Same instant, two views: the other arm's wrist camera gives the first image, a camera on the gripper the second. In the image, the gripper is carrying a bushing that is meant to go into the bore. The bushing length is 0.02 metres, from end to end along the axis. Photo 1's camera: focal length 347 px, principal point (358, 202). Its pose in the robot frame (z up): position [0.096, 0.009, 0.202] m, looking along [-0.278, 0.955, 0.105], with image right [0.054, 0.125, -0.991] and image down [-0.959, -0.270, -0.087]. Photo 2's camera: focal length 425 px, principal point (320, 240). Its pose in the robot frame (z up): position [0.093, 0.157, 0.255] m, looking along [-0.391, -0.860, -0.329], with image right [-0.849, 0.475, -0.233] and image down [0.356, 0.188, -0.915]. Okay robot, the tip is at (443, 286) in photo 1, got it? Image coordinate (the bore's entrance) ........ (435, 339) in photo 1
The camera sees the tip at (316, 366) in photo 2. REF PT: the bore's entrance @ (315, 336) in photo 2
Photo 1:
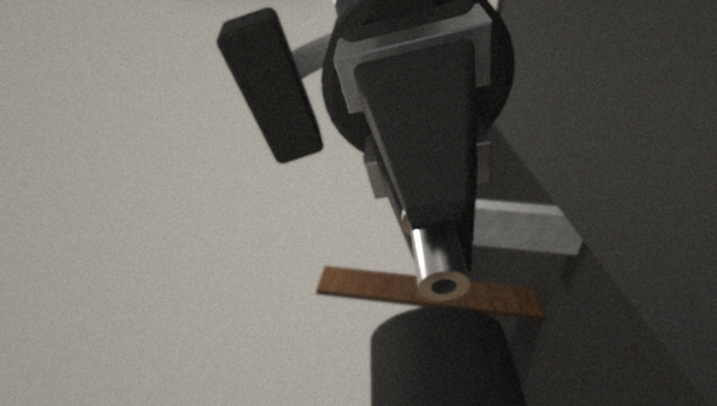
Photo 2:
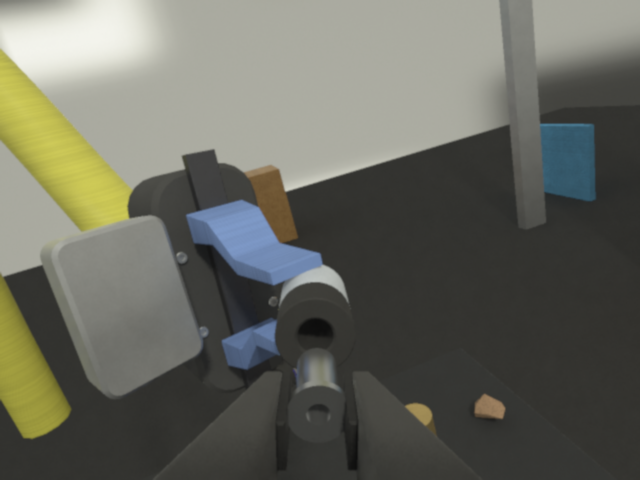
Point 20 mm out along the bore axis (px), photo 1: (421, 250)
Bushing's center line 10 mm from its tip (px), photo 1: (436, 247)
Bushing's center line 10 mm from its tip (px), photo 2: (317, 388)
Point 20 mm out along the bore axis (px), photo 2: (317, 374)
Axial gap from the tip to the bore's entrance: 10.4 mm
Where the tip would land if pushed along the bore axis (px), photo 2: (315, 347)
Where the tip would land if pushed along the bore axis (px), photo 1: (454, 338)
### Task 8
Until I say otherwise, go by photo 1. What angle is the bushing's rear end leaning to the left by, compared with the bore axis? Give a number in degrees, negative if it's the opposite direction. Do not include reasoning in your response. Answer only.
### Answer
0
